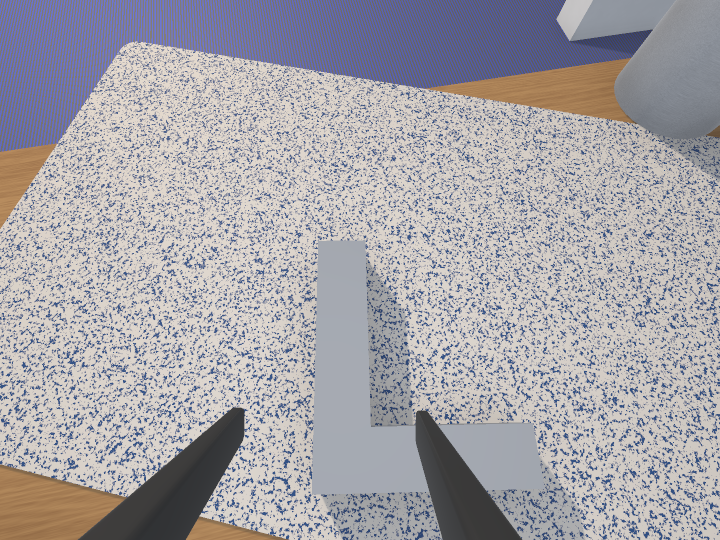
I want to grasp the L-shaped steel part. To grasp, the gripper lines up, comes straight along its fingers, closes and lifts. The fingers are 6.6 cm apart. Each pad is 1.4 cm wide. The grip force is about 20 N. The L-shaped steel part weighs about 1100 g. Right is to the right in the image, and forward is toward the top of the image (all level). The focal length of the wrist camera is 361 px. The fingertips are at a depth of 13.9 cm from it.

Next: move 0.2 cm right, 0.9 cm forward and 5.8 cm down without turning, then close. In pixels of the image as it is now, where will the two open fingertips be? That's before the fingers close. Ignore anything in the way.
(281, 402) and (402, 404)

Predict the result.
A finger hits the L-shaped steel part on the way in.
